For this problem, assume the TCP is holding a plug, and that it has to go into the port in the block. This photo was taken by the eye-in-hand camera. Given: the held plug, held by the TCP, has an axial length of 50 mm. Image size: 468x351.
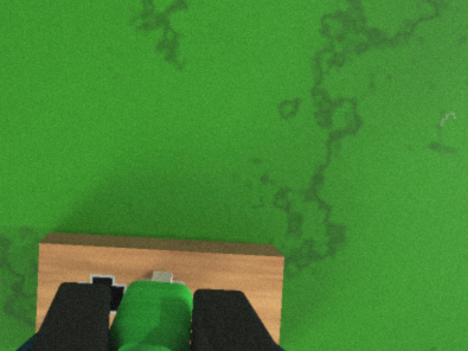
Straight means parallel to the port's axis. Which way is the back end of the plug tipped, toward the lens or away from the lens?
Away from the lens

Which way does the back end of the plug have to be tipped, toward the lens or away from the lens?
Toward the lens

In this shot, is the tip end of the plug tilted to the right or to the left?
It's tilted to the right.

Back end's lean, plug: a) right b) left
b

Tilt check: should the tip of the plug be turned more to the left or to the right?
left

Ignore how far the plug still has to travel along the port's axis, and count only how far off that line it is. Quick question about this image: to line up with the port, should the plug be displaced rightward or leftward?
It should be displaced leftward.

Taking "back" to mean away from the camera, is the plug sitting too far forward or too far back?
too far forward

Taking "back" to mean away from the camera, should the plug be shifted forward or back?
back
